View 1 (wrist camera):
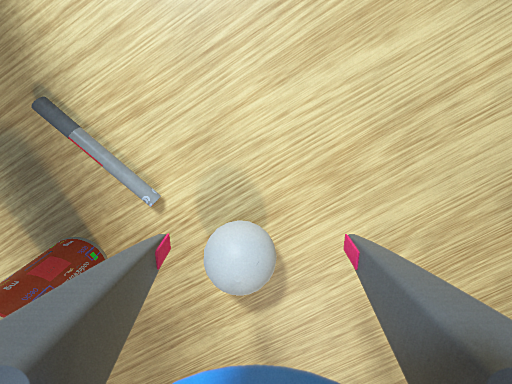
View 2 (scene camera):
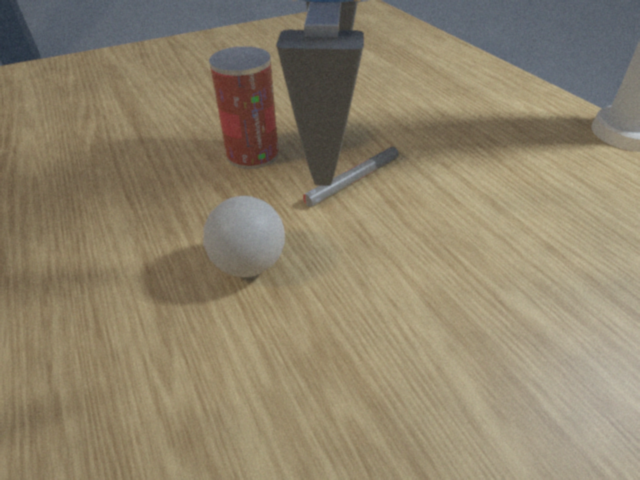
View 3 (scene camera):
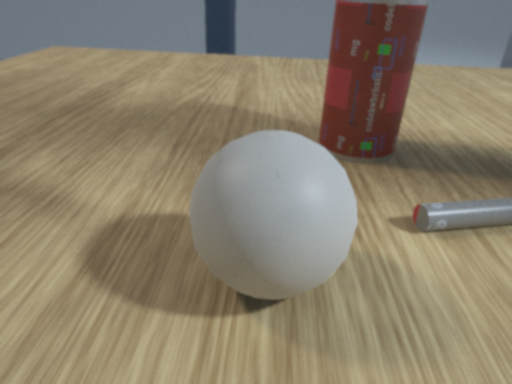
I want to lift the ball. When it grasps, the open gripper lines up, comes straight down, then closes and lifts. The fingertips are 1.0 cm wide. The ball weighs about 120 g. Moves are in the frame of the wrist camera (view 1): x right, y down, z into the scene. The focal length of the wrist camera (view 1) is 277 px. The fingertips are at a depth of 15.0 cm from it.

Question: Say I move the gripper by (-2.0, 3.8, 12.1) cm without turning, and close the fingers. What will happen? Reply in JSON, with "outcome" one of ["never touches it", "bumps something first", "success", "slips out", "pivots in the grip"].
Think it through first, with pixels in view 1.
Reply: Open fingertips: (188, 257) and (284, 257)
Their height above the table: 4.4 cm
Way in: clear.
The fingers overlap it by 2.9 cm from their tips.
Width at the pads: 7.0 cm
Once gripped, the pads press on it about 10° from head-on.
Weight: about 120 g
Center of mass: (240, 256), 0.4 cm horizontally from the middle of where it's gripped
The pads can hold that.
Answer: {"outcome": "success"}

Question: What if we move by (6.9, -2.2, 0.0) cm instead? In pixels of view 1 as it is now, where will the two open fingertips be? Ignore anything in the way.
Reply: (297, 201) and (471, 201)

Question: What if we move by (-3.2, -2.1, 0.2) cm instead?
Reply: (113, 202) and (285, 202)

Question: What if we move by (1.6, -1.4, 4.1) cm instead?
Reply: (212, 210) and (348, 210)

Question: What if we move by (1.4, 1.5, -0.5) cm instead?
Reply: (195, 271) and (374, 271)
